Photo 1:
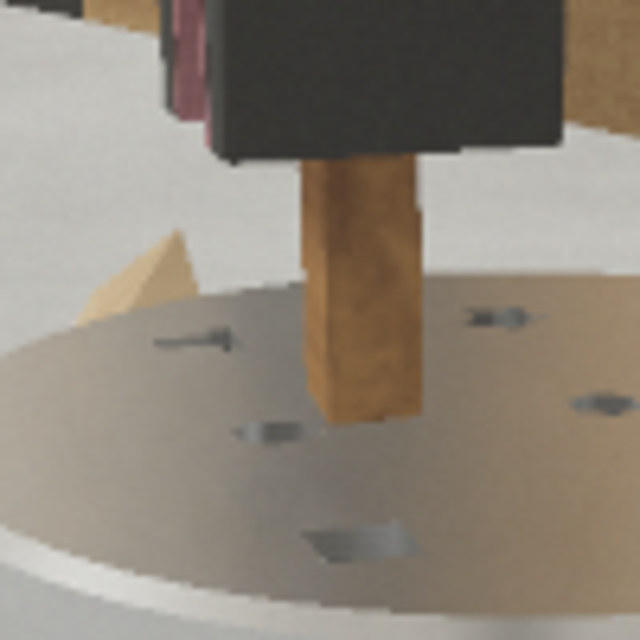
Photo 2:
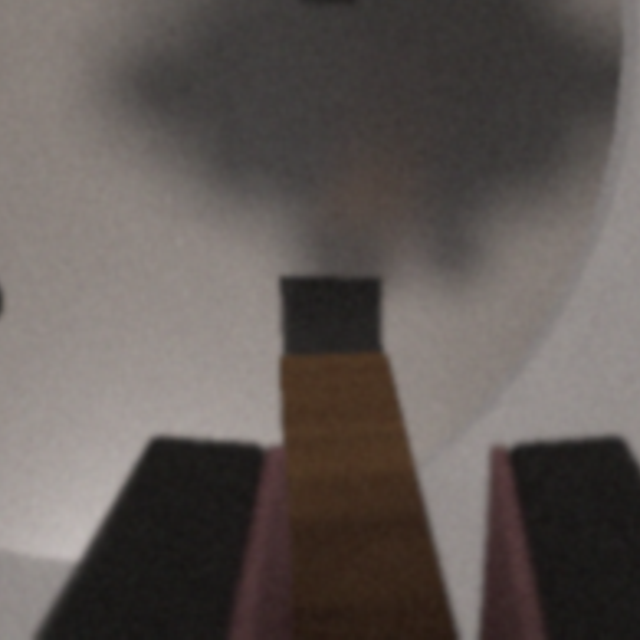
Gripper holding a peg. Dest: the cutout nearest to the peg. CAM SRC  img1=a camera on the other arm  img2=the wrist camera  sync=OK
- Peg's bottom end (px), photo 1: (364, 405)
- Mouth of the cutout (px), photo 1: (363, 542)
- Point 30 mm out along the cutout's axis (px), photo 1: (356, 144)
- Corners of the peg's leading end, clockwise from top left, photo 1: (313, 394), (393, 385), (415, 417), (334, 426)
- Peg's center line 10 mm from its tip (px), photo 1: (361, 277)
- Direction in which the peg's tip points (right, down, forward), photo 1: [-0.01, 0.84, 0.55]
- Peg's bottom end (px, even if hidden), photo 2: (333, 394)
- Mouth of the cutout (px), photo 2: (331, 320)
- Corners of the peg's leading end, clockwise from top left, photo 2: (285, 358), (380, 354), (380, 427), (289, 431)
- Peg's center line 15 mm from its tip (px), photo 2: (354, 541)
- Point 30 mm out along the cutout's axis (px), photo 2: (300, 584)
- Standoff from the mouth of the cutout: 11 mm
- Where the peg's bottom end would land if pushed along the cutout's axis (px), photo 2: (341, 320)
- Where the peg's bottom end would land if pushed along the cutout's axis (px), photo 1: (366, 545)
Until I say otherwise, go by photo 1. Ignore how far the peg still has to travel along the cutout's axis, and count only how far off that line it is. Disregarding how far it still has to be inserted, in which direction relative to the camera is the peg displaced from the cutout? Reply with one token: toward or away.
toward
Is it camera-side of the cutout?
Yes.
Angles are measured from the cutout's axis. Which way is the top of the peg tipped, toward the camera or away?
toward
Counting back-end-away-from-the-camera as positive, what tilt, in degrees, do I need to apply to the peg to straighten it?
7 degrees
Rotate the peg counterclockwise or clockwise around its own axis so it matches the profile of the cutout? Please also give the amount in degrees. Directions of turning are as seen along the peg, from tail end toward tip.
0 degrees
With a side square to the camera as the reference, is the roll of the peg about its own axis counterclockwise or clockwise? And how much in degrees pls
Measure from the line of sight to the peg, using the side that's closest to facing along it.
Unclear from this view: somewhere between 8 degrees clockwise and 24 degrees counterclockwise. A closer look or another angle would help.
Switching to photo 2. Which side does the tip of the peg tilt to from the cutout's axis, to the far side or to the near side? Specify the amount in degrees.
Near side, 1 degree
